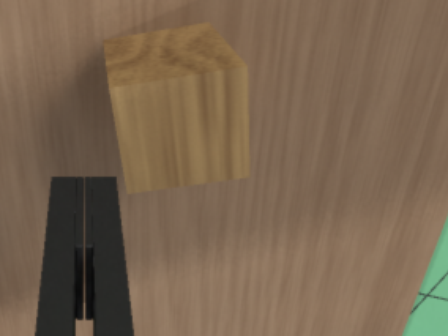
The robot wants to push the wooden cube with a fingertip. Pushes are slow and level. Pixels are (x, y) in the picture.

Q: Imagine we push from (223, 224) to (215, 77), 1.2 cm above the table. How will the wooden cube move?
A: It slides, and turns counterclockwise by about 50° (seen from above).
